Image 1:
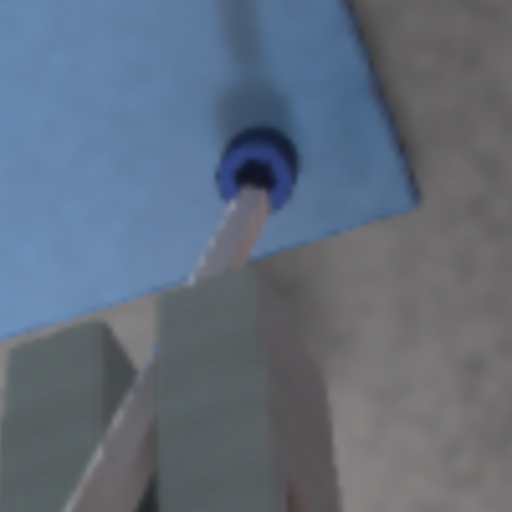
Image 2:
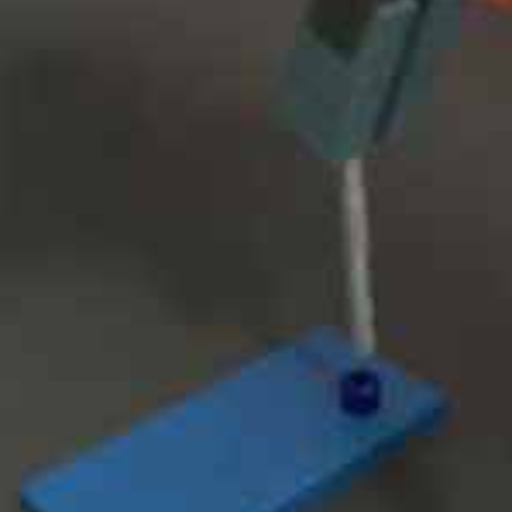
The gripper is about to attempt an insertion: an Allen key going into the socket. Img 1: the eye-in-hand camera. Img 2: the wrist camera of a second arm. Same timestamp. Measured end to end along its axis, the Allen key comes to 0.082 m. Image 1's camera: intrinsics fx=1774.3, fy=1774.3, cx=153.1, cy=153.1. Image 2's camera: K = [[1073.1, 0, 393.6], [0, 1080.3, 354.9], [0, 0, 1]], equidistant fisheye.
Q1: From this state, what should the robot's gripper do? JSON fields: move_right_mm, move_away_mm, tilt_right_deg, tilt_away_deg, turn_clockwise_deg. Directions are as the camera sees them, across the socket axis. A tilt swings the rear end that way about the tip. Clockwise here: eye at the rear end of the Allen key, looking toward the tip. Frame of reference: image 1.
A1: {"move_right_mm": -0.6, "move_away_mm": -0.5, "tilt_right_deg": 2, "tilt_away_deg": 1, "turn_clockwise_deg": 2}
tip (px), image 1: (252, 204)
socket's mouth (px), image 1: (255, 179)
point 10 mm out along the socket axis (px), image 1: (243, 209)
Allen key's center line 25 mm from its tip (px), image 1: (211, 285)
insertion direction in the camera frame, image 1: [0.16, -0.27, 0.95]
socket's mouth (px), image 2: (360, 379)
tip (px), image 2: (362, 352)
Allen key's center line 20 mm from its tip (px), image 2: (356, 256)
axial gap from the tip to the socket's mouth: 6.3 mm
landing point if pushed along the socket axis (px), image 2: (363, 380)
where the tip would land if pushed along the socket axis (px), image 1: (259, 186)
